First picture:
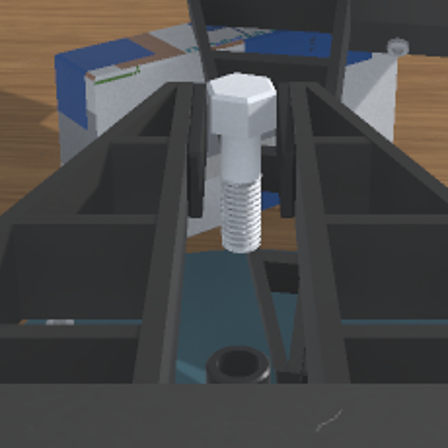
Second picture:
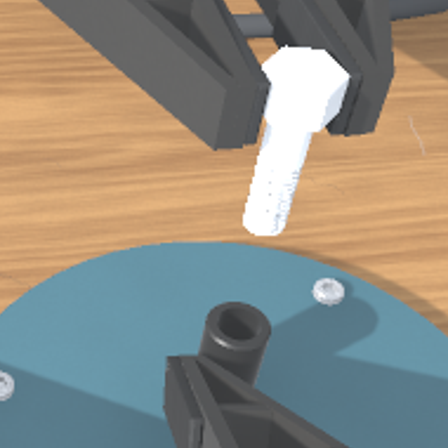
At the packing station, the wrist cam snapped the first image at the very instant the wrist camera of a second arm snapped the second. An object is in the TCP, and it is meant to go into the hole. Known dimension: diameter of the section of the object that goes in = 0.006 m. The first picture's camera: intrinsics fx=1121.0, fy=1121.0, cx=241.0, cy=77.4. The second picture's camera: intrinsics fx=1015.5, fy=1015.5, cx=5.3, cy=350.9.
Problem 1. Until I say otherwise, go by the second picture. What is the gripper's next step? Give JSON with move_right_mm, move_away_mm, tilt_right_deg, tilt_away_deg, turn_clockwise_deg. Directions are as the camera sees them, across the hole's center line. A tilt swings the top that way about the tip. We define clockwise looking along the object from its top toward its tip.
{"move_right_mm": 0.3, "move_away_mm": 0.2, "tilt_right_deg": 0, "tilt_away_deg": 0, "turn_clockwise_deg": 0}
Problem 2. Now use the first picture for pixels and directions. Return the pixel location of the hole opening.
(238, 363)
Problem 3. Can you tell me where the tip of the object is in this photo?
(241, 243)
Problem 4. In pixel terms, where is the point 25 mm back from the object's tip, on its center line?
(241, 88)
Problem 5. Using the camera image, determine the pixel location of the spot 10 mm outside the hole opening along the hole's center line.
(238, 309)
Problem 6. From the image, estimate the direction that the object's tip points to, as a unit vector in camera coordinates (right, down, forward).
[0.00, 0.93, 0.38]
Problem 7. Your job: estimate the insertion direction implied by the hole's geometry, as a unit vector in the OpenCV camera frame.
[0.00, 0.93, 0.38]
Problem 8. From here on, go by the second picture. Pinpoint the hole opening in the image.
(238, 323)
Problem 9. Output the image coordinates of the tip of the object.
(263, 222)
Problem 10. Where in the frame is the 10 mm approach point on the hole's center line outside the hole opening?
(250, 279)
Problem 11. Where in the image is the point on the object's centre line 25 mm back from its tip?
(305, 71)
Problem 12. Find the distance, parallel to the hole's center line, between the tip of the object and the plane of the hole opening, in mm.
21.6 mm
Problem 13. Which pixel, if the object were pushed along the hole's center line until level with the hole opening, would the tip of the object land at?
(236, 324)
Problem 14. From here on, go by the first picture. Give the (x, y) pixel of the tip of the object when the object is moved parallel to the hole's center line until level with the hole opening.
(240, 363)
